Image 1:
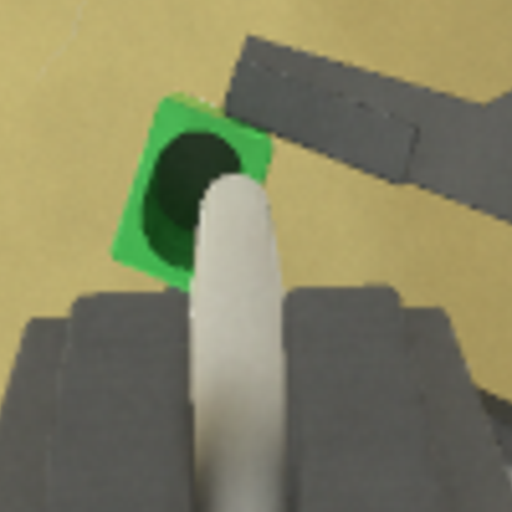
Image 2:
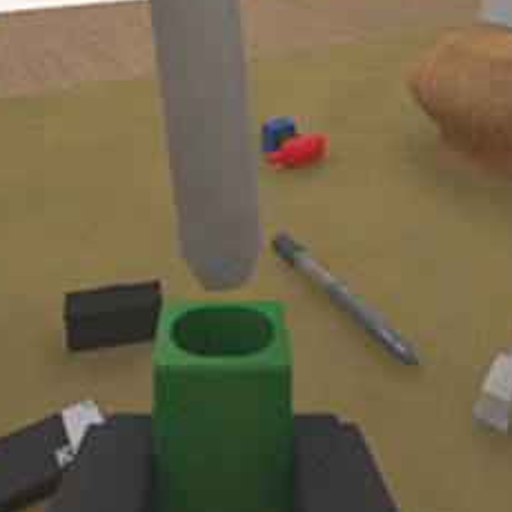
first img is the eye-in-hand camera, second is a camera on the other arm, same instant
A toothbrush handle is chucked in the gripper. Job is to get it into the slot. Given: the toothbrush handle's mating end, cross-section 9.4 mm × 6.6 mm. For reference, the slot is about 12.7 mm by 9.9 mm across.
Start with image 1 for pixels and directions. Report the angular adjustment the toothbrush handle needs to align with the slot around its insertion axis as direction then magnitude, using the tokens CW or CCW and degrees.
CW 9
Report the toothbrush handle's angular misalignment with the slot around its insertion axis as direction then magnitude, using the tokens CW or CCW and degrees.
CCW 9
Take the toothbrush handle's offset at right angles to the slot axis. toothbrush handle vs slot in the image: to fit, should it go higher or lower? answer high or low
high
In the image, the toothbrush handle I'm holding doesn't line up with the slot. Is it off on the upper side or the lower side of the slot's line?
lower
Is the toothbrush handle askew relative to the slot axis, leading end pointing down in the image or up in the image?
Up
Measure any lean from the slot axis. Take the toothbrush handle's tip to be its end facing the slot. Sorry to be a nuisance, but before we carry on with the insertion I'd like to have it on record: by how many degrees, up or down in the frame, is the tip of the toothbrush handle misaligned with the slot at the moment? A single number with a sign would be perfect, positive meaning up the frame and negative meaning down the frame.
+6°
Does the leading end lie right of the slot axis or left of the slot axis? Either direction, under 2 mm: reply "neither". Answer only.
Right
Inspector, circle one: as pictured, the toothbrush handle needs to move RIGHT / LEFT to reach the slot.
Left
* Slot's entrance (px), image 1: (193, 198)
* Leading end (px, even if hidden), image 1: (233, 220)
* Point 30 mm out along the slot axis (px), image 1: (187, 232)
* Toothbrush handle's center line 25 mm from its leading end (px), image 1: (235, 292)
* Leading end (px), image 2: (225, 280)
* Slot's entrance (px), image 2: (222, 329)
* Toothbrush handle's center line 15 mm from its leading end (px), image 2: (211, 153)
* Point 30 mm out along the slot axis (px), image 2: (222, 87)
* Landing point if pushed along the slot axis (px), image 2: (225, 352)
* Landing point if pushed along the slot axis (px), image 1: (232, 210)
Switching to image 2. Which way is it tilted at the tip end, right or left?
right
